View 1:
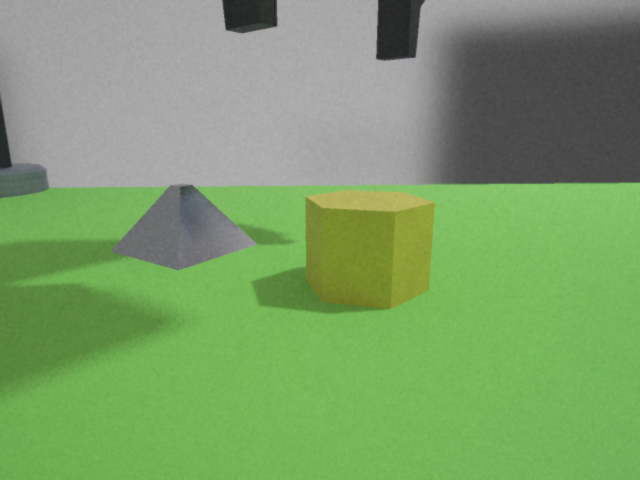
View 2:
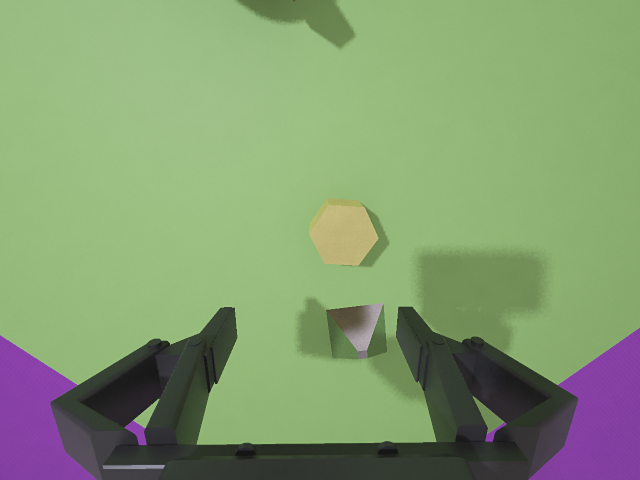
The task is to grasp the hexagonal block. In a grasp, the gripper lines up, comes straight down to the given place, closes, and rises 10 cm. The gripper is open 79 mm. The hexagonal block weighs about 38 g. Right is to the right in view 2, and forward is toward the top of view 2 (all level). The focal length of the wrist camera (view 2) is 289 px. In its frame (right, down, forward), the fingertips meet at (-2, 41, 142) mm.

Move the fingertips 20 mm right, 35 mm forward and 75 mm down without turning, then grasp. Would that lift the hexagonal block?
Yes

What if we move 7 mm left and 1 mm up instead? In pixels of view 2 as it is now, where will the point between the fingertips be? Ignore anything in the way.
(303, 323)

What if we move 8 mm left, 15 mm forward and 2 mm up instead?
(299, 297)

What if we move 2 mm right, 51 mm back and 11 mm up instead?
(321, 423)

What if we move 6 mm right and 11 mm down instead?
(328, 311)
